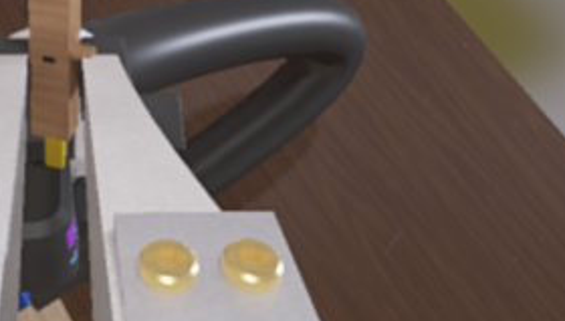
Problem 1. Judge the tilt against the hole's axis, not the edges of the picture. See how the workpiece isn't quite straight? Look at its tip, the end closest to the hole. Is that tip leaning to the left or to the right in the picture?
Left

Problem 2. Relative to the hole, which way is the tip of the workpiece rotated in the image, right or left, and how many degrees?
Left, 7 degrees

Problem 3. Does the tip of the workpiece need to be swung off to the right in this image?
Yes.

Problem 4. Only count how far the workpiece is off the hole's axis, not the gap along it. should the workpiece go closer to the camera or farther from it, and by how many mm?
farther from the camera, 2 mm

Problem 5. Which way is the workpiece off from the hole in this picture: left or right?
right
